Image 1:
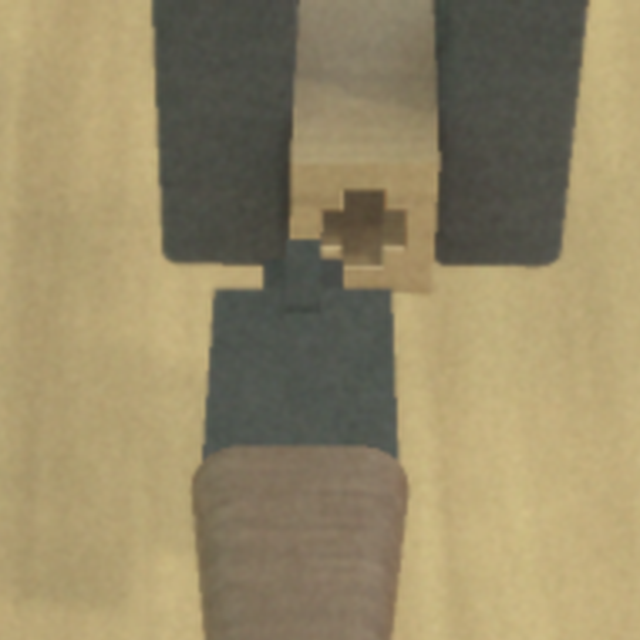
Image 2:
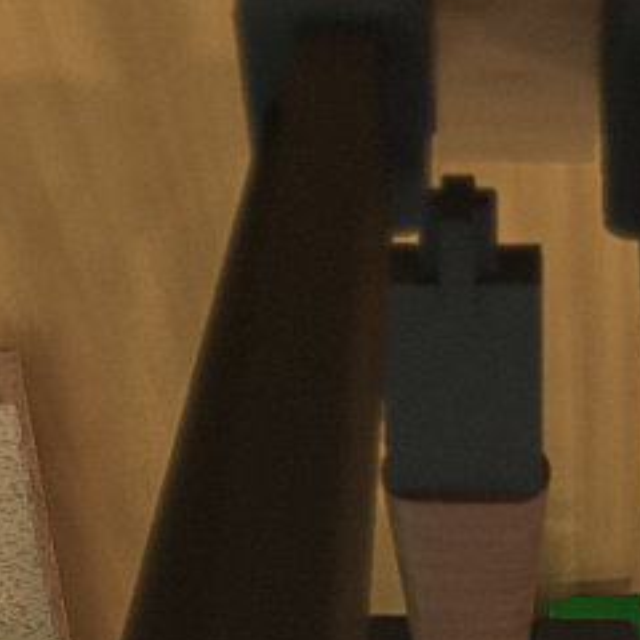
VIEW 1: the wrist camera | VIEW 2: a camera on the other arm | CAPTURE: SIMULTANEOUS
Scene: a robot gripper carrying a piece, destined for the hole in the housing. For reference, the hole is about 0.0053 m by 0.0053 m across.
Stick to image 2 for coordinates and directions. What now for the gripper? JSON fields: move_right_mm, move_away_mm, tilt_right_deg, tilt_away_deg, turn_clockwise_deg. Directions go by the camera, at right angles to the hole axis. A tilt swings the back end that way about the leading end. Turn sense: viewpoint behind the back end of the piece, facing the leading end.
{"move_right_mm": 3.7, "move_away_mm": 0.7, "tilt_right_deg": -1, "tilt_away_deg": 2, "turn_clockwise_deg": 0}
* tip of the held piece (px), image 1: [303, 272]
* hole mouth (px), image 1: [362, 229]
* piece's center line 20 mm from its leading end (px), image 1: [300, 446]
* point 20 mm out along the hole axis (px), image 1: [361, 406]
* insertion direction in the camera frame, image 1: [0.07, -0.70, 0.71]
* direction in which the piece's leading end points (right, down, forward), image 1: [0.06, -0.66, 0.74]
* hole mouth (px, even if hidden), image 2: [516, 110]
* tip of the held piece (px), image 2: [457, 197]
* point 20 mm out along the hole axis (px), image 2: [514, 340]
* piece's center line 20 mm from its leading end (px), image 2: [464, 423]
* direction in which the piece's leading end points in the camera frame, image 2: [-0.04, -0.84, -0.54]
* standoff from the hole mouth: 7 mm
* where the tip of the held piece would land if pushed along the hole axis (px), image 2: [455, 117]
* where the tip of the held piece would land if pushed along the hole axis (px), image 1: [305, 219]
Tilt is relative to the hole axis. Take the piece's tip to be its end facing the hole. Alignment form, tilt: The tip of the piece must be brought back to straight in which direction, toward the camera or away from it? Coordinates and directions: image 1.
The tip must be brought back 2° toward the camera.
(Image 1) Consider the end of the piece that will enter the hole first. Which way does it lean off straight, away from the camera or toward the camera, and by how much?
Away from the camera, 2°
